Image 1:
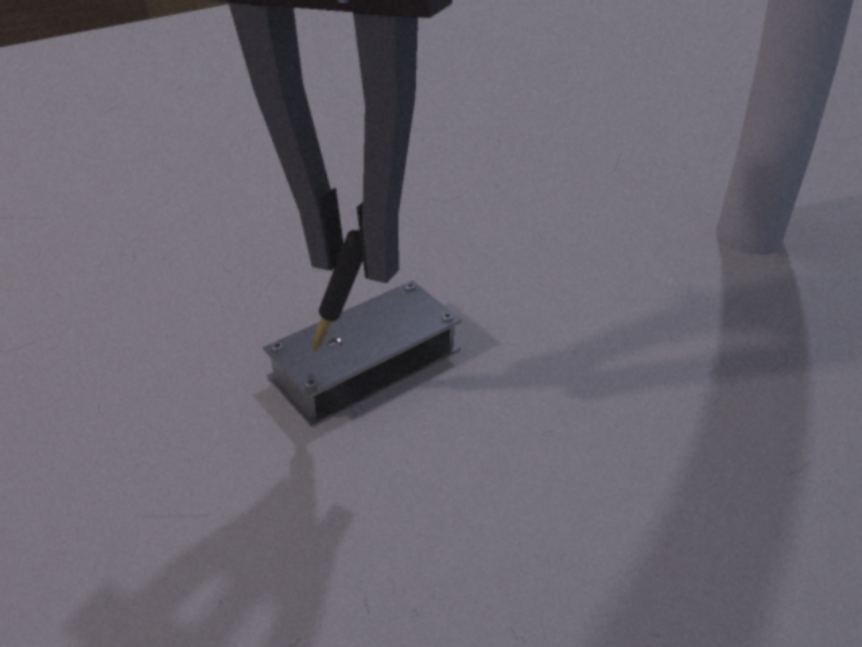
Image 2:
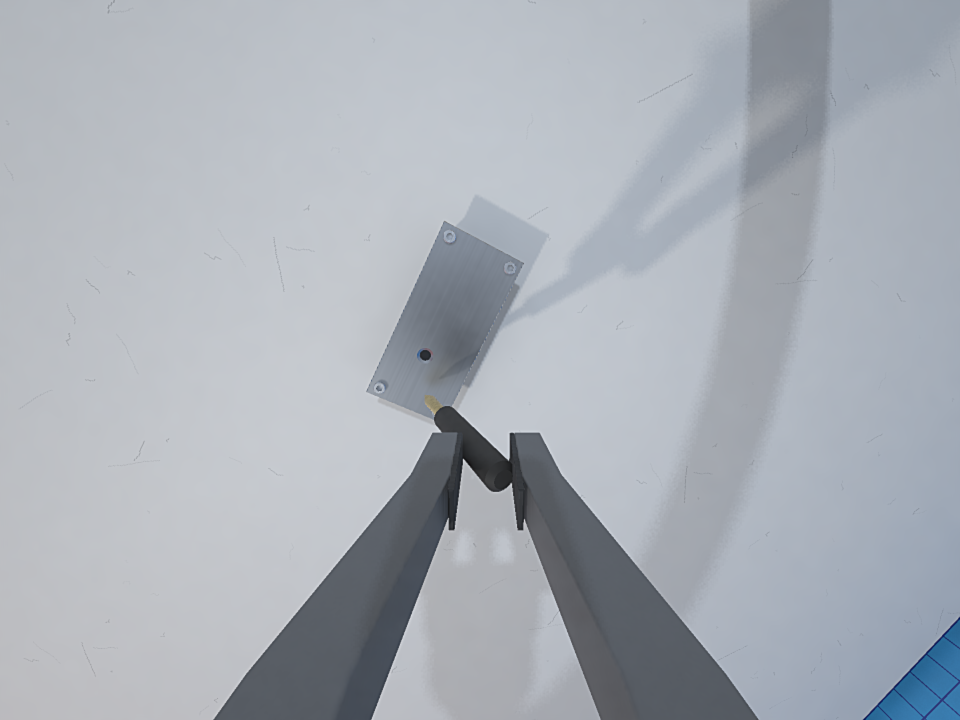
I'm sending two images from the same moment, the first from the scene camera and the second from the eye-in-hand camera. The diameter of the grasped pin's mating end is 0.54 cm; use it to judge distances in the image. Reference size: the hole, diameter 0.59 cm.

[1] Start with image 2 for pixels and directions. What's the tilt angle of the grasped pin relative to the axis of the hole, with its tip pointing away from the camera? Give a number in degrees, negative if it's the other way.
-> 6
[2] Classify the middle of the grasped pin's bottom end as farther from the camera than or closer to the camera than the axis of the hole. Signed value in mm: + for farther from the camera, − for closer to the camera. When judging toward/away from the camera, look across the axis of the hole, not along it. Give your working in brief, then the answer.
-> Image 2: tip at (425, 395), hole at (425, 355)
Image 1: tip at (314, 351), hole at (334, 343)
Let g be the gap along the axis, d the offset away from image 2's camera, and s the offset to the right in image 2
s ≈ 4.4 mm
In image 2 it looks 19.2 mm out along the axis: 0.26 g + 0.97 d - 0.05 s = 19.2
In image 1 it looks -3.4 mm out along the axis: 0.75 g - 0.44 d - 0.49 s = -3.4
Solving: g = 8.7 mm, d = 17.7 mm
Final answer: 17.7
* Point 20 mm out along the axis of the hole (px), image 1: (332, 312)
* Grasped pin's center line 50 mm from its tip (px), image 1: (340, 284)
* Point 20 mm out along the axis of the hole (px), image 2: (422, 366)
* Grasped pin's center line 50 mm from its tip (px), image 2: (463, 436)
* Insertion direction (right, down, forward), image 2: [-0.10, -0.22, 0.97]
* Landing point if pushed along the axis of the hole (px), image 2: (426, 389)
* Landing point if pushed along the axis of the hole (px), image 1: (315, 365)
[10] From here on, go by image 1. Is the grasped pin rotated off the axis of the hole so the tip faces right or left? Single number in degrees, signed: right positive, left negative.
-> -17
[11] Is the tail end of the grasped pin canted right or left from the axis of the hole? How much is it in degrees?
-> Right, 17°
